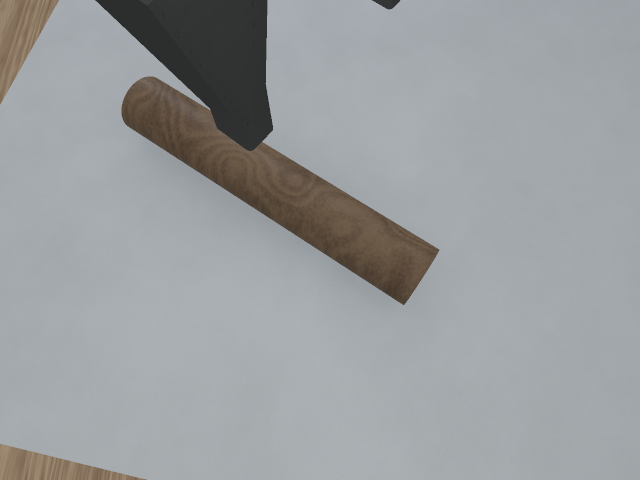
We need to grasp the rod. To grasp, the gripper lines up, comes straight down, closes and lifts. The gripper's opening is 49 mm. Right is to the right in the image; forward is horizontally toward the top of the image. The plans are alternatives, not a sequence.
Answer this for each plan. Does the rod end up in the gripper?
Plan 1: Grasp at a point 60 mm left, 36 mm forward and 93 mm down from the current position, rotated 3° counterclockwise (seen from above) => Yes.
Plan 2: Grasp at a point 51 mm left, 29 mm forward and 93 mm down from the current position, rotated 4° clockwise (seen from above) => Yes.
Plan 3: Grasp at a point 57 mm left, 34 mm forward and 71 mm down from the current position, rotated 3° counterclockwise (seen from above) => No.
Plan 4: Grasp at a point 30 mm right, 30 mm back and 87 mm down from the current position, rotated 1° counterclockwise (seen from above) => Yes.
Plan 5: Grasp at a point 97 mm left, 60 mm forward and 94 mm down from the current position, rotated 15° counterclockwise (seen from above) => No.
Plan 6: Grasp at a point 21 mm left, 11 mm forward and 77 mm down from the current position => No.
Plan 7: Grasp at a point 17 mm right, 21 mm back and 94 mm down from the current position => Yes.
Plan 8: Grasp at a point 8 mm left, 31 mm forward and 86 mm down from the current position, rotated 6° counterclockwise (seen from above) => No.
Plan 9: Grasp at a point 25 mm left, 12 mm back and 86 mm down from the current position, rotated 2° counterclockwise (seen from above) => No.
